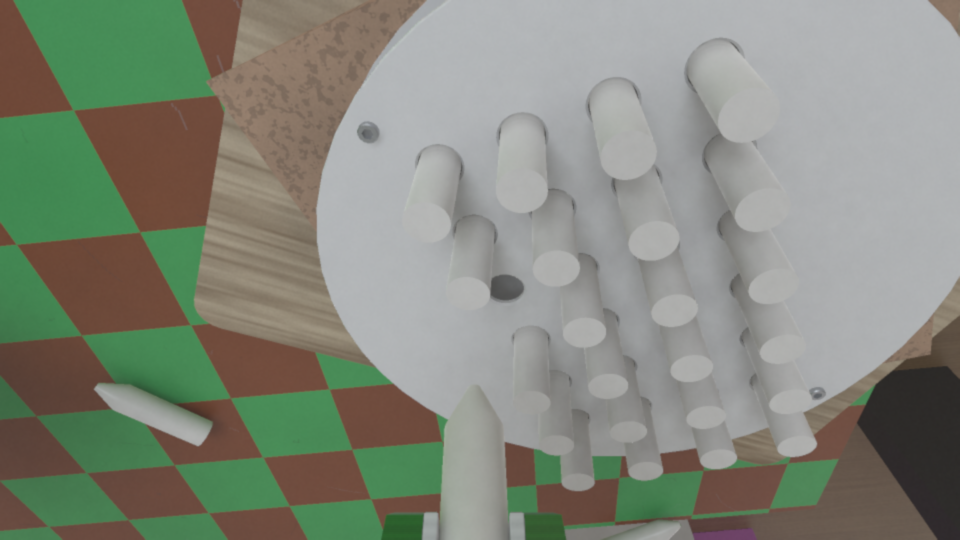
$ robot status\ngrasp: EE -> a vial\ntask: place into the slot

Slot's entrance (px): [505, 290]
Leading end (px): [474, 388]
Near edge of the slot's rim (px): [506, 275]
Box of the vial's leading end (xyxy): [467, 384, 481, 393]
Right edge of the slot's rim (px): [524, 291]
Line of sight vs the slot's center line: 42 degrees
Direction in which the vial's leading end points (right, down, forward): [0.00, -0.60, 0.80]
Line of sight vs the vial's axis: 49 degrees
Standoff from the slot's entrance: 62 mm
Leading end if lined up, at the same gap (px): [498, 457]
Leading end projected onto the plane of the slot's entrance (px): [488, 225]
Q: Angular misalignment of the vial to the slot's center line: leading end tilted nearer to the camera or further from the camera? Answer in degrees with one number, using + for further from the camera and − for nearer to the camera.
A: 3
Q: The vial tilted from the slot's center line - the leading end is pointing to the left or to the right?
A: Left
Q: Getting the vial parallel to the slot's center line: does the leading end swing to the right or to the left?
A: Right
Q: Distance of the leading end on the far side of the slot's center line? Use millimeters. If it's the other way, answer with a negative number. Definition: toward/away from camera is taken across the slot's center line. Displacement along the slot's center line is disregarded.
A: -26
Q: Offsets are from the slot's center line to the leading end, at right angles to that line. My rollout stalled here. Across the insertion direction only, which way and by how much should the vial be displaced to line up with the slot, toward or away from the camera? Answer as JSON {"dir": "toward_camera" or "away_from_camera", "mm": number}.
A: {"dir": "away_from_camera", "mm": 26}
